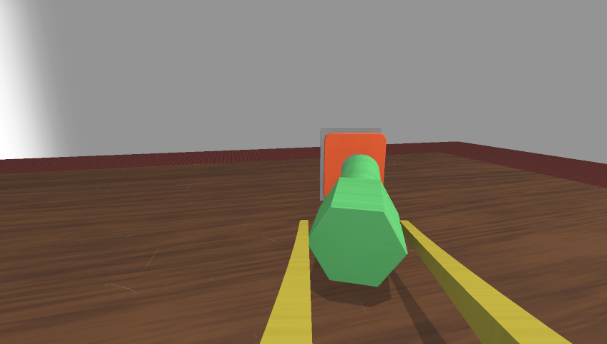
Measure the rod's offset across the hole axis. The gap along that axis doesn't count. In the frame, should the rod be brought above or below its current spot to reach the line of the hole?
Below
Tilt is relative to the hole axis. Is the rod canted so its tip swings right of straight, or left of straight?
Right
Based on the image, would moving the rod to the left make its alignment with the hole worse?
Yes
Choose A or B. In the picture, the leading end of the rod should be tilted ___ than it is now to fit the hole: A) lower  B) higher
A
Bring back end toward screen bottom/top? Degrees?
Toward screen top, 4°
